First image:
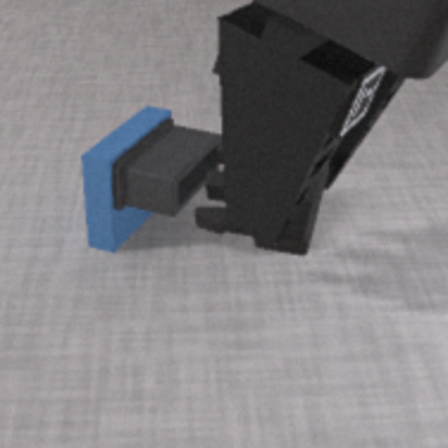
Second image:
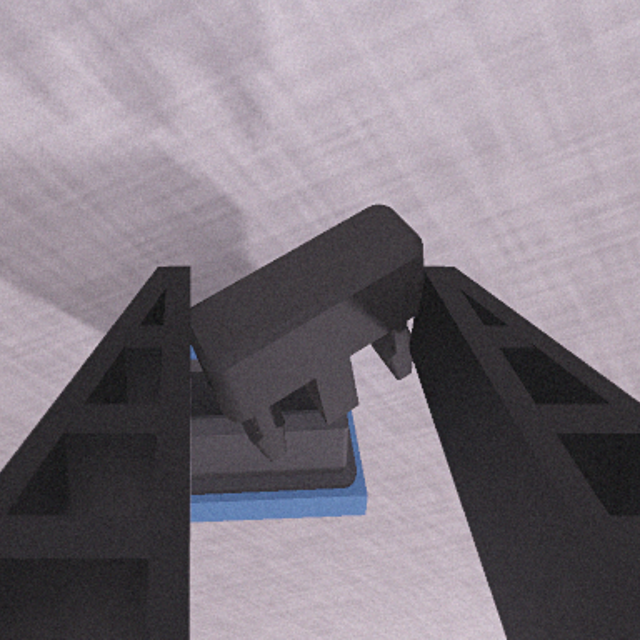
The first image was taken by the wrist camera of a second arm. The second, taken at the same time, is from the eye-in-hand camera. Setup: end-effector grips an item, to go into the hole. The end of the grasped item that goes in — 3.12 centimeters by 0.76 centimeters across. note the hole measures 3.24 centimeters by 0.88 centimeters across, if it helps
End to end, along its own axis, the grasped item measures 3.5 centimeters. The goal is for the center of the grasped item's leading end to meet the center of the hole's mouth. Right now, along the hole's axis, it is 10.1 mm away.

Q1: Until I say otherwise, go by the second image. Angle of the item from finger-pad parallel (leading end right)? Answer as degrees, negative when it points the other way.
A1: 14
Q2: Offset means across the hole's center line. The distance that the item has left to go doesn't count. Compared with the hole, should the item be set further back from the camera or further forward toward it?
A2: Further back
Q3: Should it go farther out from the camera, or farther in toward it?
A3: Farther out from the camera, 5.4 mm.
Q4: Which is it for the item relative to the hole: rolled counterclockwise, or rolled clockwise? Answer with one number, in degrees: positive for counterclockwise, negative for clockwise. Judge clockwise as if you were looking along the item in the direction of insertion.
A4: 24
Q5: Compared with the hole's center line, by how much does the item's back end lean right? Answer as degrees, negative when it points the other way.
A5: -7
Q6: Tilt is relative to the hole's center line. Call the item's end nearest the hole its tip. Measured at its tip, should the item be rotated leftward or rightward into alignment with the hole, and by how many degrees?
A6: Leftward, 7°
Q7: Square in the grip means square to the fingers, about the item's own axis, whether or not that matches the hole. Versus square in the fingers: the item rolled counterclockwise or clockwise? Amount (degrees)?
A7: counterclockwise, 24°
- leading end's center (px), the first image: (208, 183)
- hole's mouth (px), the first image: (199, 173)
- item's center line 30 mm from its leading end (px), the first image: (304, 200)
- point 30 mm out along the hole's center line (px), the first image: (284, 193)
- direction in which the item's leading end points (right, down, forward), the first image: [-0.98, -0.19, 0.11]
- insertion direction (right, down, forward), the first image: [-0.94, -0.25, 0.21]
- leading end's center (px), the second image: (330, 395)
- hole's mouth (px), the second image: (241, 392)
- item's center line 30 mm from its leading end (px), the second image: (306, 295)
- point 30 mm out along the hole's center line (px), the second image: (228, 301)
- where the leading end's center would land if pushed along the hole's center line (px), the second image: (330, 423)
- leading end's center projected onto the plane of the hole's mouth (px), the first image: (178, 177)
